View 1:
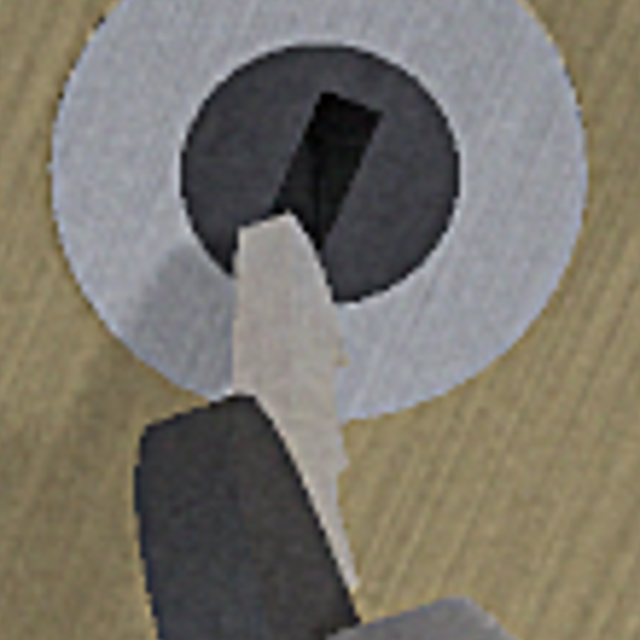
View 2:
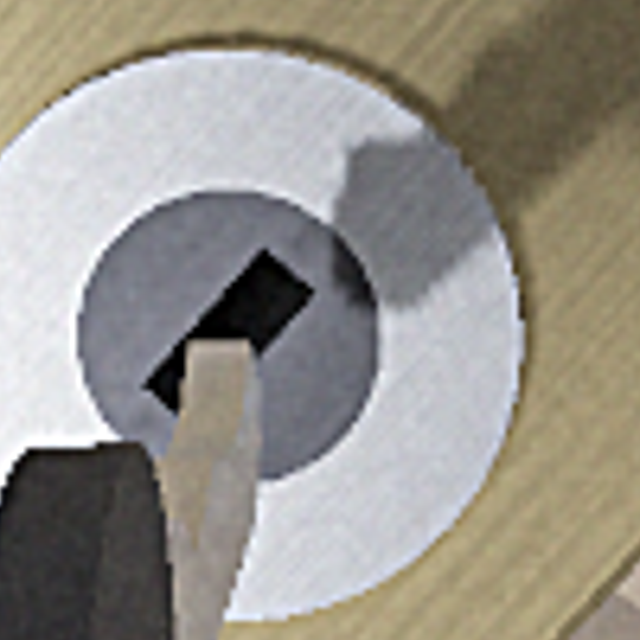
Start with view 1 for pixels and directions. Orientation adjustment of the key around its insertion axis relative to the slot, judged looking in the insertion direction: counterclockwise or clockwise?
clockwise
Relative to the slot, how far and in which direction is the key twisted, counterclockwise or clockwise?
It's twisted 42° counterclockwise.
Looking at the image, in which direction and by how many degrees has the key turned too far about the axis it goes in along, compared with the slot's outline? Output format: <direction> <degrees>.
counterclockwise 42
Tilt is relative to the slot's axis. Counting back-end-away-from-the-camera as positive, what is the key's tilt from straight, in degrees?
-2 degrees
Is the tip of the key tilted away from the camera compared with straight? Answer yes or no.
yes
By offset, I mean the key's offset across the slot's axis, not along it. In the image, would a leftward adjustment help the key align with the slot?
No
